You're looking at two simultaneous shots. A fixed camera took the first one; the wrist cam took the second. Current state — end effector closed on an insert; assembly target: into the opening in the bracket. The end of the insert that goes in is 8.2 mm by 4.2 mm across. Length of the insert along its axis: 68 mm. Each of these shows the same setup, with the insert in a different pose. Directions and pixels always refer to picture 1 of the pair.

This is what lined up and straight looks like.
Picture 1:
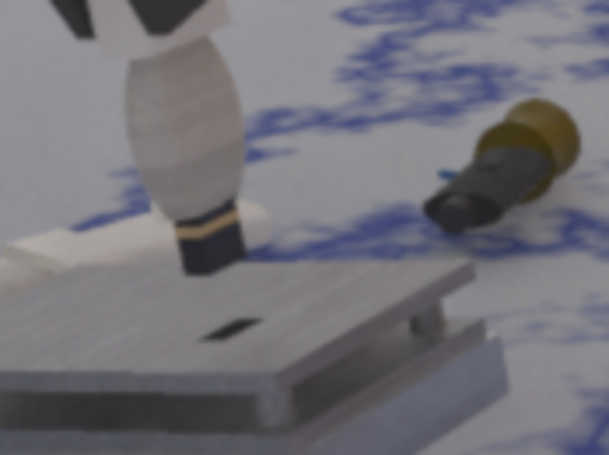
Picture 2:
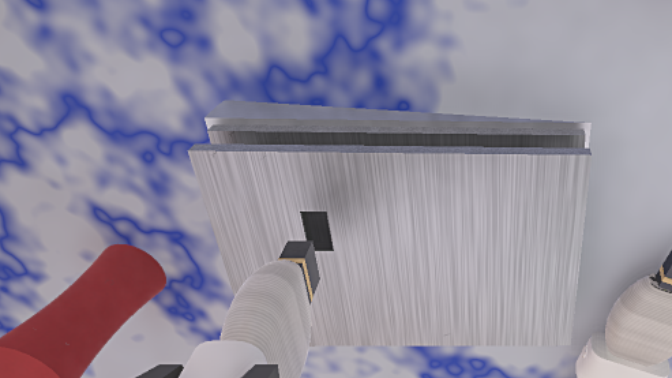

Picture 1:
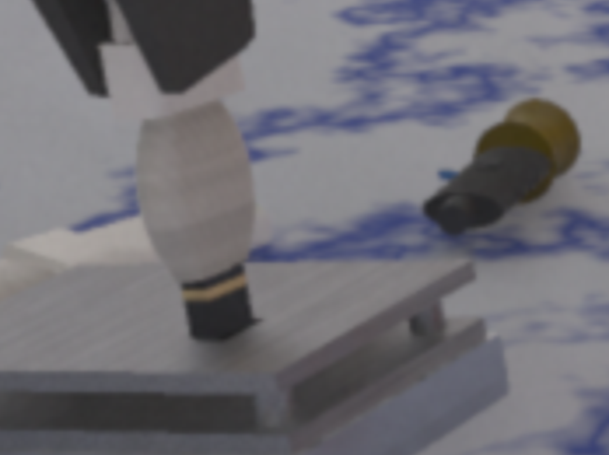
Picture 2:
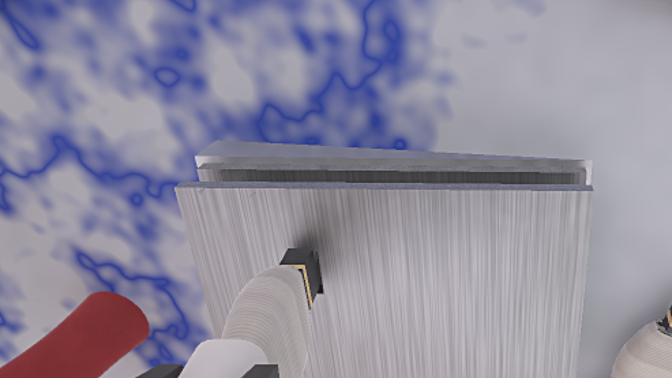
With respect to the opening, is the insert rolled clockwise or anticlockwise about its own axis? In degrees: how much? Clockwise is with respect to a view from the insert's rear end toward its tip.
0°

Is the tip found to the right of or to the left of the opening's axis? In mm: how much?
left, 1.0 mm

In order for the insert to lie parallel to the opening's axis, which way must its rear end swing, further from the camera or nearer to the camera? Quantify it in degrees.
nearer, 3°

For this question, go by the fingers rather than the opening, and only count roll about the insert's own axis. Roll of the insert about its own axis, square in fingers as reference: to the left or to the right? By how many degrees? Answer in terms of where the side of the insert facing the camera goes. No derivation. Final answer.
0°

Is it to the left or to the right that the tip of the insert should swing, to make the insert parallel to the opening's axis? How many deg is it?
right, 2°

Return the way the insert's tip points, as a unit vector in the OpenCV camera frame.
[0.13, 0.96, 0.24]

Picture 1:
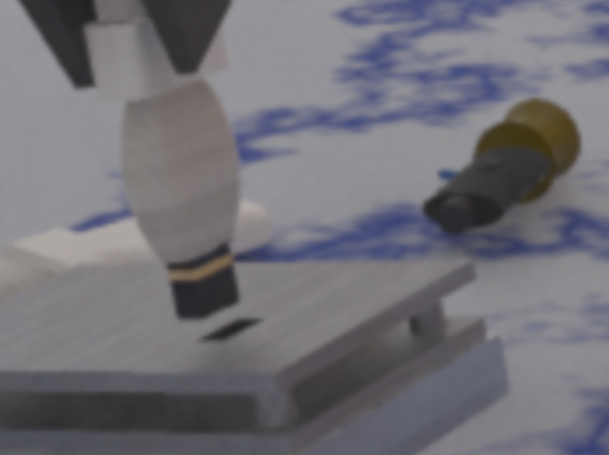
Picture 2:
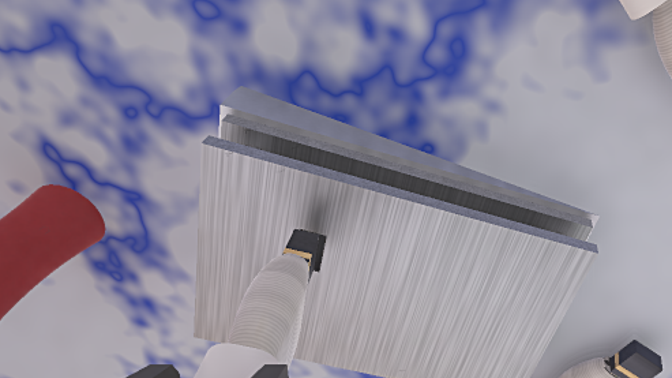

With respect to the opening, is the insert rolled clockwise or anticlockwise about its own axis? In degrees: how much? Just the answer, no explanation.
anticlockwise, 1°

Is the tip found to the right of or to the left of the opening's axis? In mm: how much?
left, 2.1 mm

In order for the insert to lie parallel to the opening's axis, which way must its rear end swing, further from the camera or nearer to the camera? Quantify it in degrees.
nearer, 1°

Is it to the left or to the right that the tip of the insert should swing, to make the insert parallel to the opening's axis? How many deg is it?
right, 1°

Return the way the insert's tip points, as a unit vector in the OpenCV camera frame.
[0.13, 0.96, 0.26]

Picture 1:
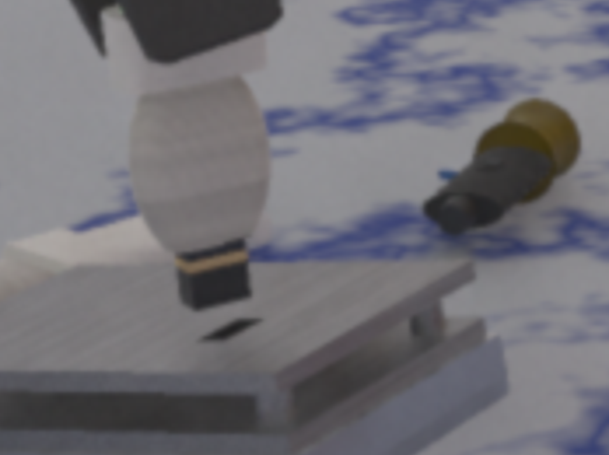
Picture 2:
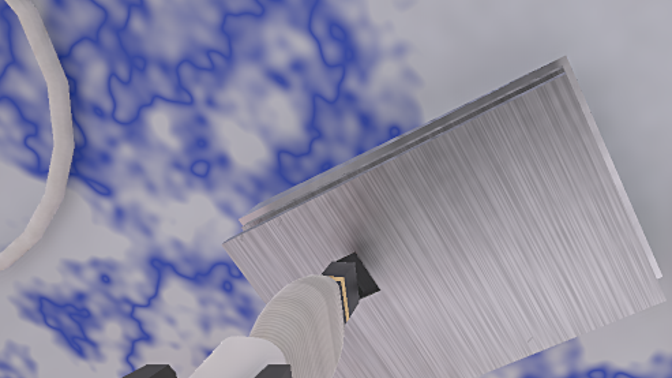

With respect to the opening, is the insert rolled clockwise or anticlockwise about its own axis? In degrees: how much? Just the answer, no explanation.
clockwise, 28°

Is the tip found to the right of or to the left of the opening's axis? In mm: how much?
left, 1.0 mm

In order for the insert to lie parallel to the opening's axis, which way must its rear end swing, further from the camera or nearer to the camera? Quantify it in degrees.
further, 4°

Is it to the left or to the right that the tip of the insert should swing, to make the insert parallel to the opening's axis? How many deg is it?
right, 5°

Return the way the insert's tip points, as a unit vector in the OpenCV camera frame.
[0.04, 0.94, 0.33]

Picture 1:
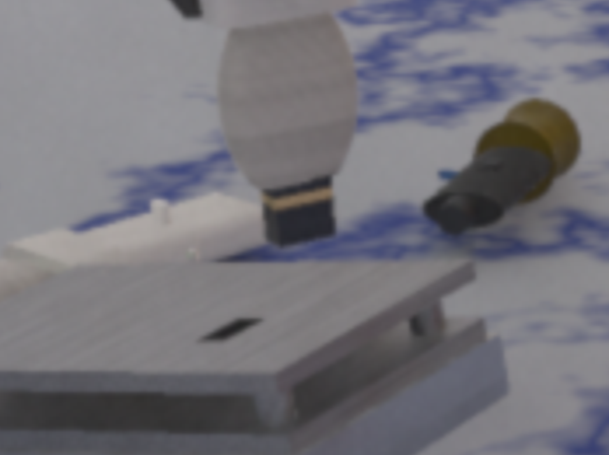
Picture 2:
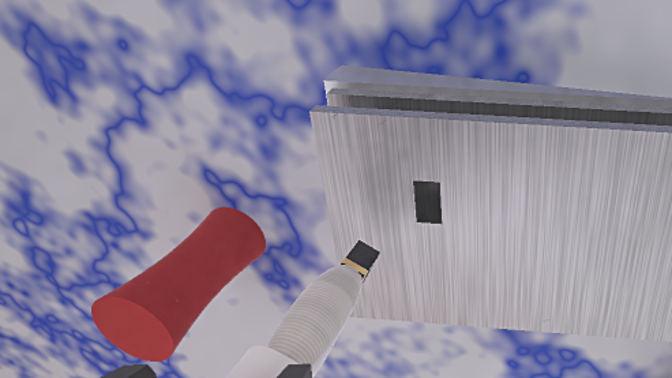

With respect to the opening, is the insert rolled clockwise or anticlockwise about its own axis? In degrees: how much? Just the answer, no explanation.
clockwise, 29°

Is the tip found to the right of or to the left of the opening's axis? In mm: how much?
right, 11.4 mm

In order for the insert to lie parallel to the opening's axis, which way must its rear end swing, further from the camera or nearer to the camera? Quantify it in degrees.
further, 4°

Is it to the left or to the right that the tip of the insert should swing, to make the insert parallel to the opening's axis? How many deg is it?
right, 6°

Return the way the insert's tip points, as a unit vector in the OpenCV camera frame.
[0.02, 0.94, 0.34]

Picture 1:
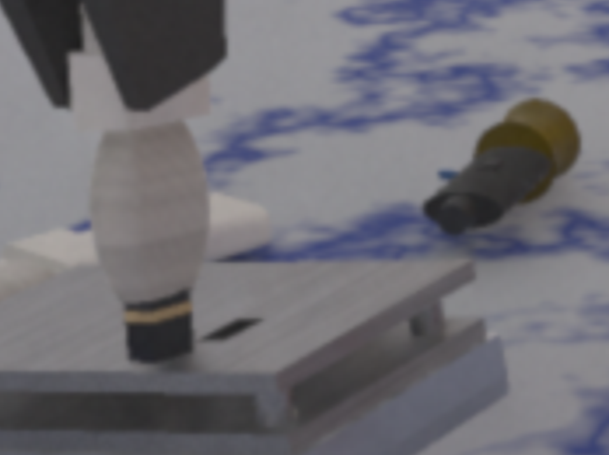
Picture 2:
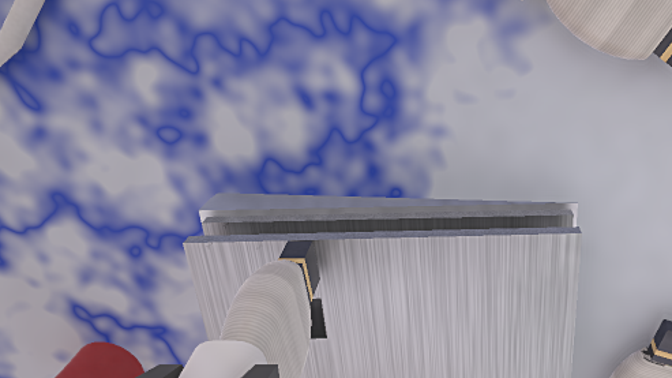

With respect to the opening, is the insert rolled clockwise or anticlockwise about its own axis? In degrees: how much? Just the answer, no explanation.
0°

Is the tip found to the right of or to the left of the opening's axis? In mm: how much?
left, 9.2 mm

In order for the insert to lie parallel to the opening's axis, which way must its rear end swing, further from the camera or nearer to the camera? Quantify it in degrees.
nearer, 4°

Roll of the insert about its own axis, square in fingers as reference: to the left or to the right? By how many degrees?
0°

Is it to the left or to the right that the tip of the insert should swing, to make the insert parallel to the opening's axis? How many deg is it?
right, 8°

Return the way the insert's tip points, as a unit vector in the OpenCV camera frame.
[0.03, 0.98, 0.20]
